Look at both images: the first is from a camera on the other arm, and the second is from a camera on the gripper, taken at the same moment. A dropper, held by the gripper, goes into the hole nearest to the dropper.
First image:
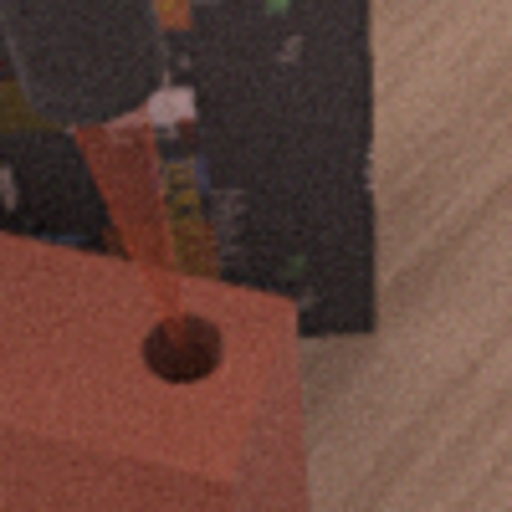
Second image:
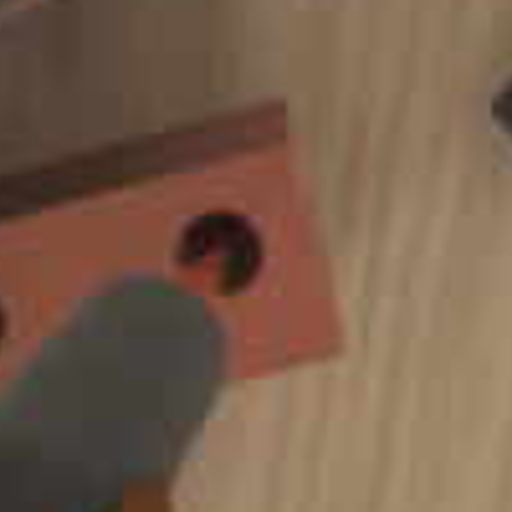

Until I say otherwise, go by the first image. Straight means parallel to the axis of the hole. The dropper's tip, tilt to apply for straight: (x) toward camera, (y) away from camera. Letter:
y

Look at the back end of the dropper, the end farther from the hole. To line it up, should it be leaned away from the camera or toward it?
Toward it

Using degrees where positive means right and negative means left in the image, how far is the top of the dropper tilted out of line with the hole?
-5°

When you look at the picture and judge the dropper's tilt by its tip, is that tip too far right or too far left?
The tip is too far right.

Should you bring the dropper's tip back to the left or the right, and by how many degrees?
The left, 5°
